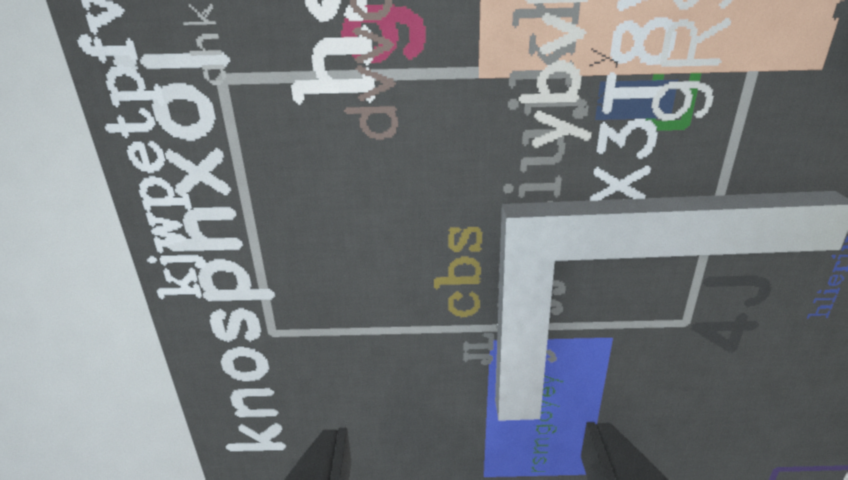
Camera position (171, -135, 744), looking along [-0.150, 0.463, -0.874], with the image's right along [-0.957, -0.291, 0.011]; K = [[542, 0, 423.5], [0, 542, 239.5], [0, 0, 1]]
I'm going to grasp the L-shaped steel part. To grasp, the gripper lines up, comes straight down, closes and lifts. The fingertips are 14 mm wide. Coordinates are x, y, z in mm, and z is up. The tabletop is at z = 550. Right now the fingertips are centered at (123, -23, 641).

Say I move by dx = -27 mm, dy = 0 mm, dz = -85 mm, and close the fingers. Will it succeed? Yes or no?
Yes

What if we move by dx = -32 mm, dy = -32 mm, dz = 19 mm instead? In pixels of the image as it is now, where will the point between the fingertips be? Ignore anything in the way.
(652, 443)

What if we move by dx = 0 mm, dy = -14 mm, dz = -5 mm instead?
(481, 391)
